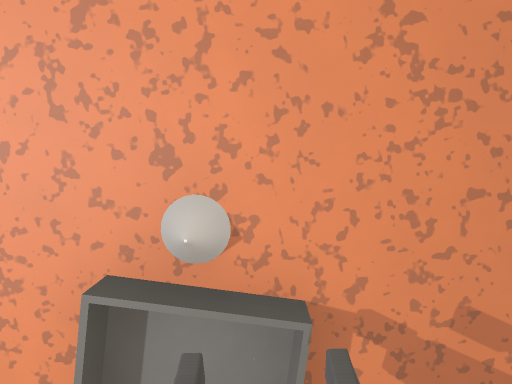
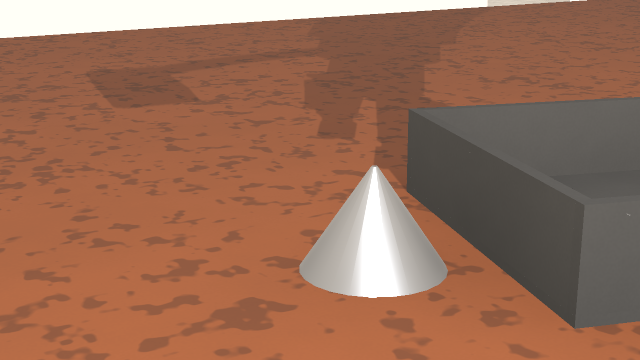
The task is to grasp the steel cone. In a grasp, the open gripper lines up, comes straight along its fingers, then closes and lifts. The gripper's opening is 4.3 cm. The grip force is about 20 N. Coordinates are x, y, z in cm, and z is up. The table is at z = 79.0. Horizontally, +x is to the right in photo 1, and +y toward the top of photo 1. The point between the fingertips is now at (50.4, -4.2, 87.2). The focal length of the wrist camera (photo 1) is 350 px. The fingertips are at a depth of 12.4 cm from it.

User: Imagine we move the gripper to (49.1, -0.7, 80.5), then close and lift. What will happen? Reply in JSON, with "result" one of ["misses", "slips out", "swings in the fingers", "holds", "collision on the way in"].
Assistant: {"result": "collision on the way in"}

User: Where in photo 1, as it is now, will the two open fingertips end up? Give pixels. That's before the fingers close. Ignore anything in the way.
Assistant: (198, 231) and (278, 228)

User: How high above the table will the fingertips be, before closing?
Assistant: 1.5 cm

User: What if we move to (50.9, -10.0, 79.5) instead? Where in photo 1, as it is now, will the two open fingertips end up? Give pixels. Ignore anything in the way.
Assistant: (234, 383) and (307, 380)
